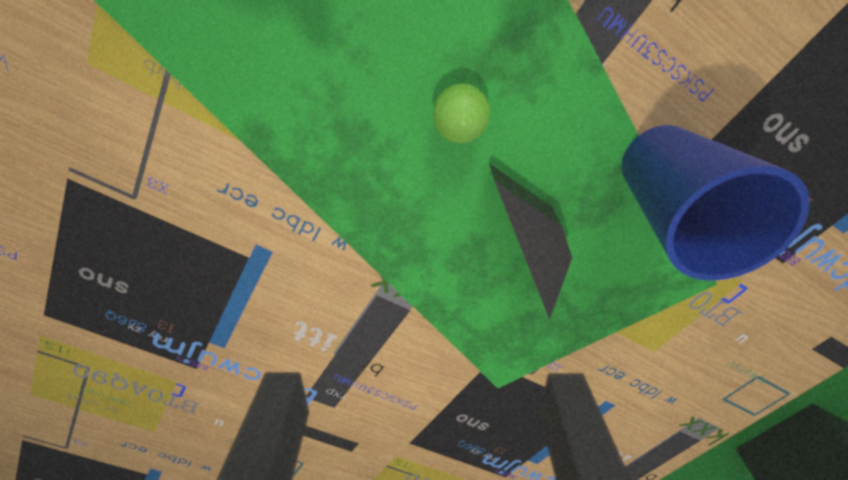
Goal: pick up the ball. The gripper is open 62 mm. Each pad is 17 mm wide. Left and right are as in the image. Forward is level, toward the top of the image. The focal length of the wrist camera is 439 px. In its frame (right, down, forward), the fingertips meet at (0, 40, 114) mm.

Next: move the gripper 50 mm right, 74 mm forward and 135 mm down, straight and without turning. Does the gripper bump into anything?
No.
